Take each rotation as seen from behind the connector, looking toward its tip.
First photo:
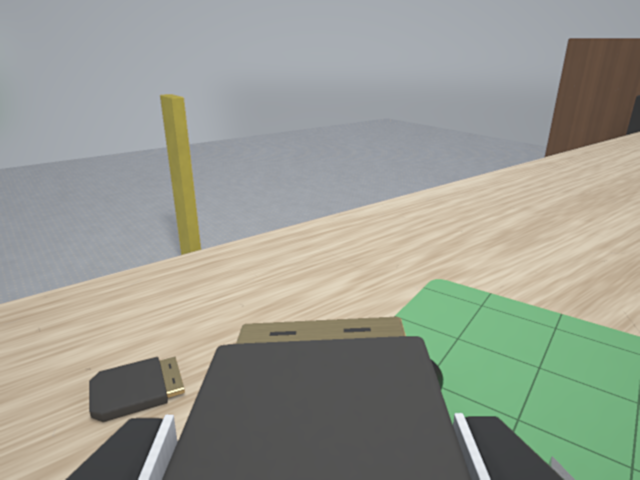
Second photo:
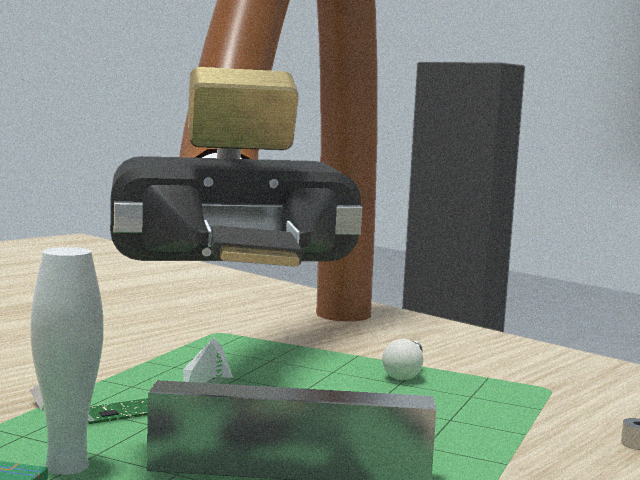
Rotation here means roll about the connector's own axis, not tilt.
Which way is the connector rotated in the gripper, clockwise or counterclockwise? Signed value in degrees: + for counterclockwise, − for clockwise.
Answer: 4
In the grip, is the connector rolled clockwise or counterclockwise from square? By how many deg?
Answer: Counterclockwise, 4°
